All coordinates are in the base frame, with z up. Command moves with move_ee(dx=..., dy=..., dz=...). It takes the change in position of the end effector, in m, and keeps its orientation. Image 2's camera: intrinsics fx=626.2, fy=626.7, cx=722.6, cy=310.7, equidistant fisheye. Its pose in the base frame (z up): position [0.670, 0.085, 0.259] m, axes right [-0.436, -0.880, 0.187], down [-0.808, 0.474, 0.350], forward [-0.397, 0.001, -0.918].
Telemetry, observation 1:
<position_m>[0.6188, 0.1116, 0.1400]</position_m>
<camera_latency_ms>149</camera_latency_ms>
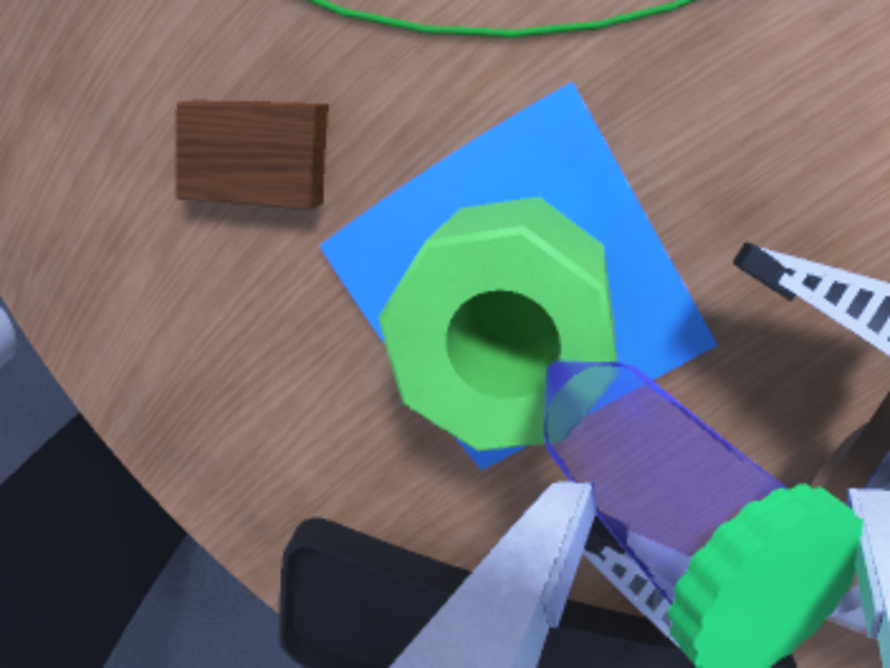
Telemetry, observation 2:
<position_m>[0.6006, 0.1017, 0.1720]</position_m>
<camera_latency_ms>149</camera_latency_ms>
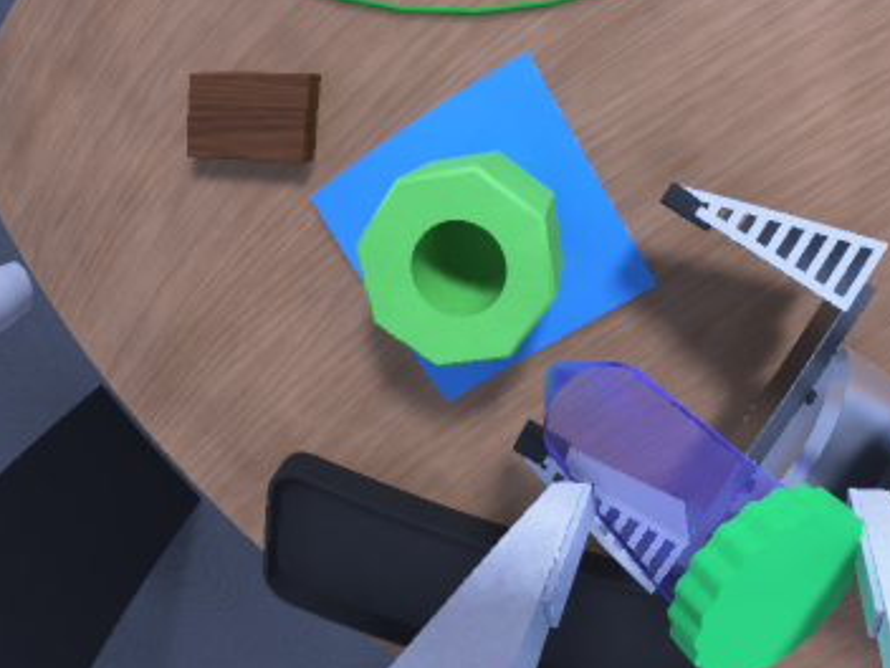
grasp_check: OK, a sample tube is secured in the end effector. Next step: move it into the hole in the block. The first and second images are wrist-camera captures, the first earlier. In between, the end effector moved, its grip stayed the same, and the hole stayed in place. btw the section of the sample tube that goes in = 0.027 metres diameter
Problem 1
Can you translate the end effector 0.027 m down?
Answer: move_ee(dx=0.0000, dy=0.0000, dz=-0.0270)

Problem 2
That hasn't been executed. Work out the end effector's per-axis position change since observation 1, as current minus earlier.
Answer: [-0.0182, -0.0099, 0.0320]

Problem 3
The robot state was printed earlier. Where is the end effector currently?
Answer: [0.6006, 0.1017, 0.1720]
